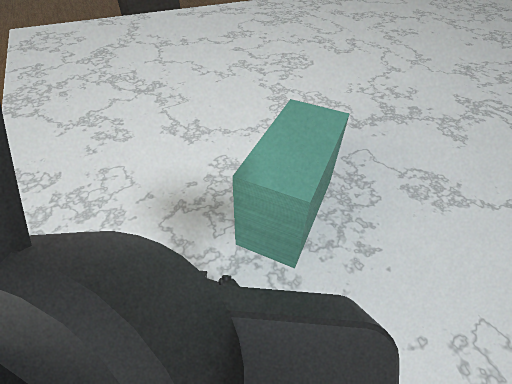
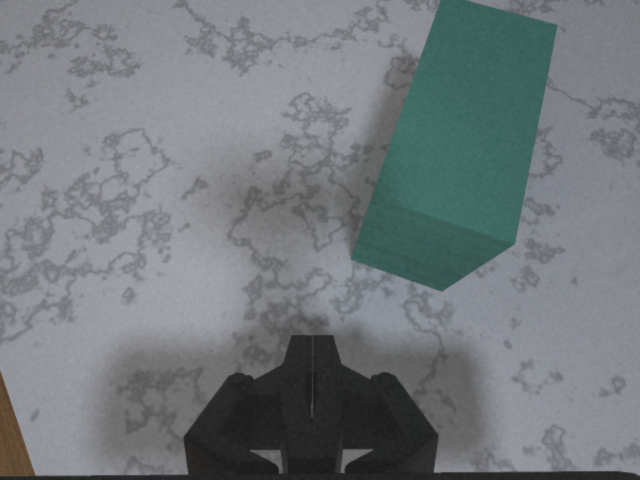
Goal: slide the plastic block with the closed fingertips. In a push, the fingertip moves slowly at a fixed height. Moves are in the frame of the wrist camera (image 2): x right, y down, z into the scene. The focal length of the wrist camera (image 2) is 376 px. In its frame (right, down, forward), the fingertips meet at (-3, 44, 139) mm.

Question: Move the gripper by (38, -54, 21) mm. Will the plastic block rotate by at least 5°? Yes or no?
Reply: No
